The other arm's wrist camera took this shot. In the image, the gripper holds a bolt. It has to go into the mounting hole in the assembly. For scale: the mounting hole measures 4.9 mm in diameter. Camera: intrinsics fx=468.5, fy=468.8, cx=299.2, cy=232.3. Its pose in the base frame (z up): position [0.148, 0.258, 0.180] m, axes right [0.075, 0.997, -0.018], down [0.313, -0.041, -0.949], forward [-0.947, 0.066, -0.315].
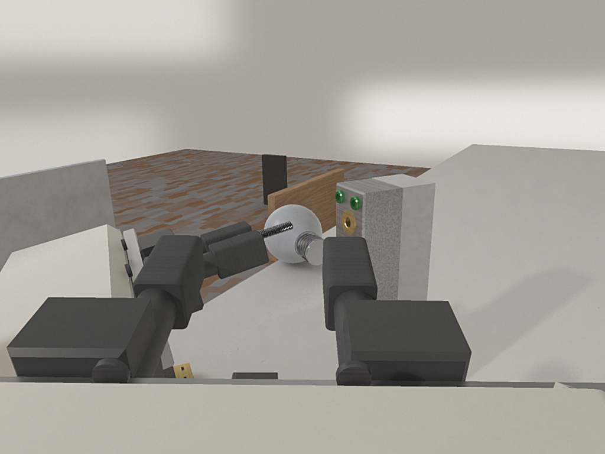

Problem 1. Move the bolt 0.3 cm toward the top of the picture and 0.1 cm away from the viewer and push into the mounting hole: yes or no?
No. That move goes the wrong way. Swing the bolt's rear end 9° toward the top of the picture and 6° toward the viewer, pivoting on its tip. Shift the bolt 0.3 cm toward the bottom of the picture and 0.1 cm away from the viewer. Then guide it straight in.
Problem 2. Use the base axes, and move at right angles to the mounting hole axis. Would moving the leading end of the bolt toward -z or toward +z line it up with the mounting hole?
-z
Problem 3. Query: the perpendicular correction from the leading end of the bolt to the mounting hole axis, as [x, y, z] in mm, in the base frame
[0.0, 0.0, -3.3]
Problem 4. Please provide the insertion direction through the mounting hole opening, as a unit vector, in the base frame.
[-0.37, 0.93, 0.00]
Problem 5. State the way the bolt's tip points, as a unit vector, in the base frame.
[-0.31, 0.93, 0.18]
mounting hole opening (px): (347, 222)
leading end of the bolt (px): (291, 224)
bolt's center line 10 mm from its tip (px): (270, 231)
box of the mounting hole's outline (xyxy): [344, 217, 350, 227]
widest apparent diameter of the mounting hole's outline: 10 px
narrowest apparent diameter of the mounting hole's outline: 5 px
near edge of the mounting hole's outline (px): (350, 222)
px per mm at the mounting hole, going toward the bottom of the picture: 2.2
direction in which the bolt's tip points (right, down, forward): [0.90, -0.31, 0.30]
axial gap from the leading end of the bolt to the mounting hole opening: 2.8 cm
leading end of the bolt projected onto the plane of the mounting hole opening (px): (347, 215)
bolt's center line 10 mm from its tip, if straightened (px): (270, 228)
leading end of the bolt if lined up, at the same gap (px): (291, 231)
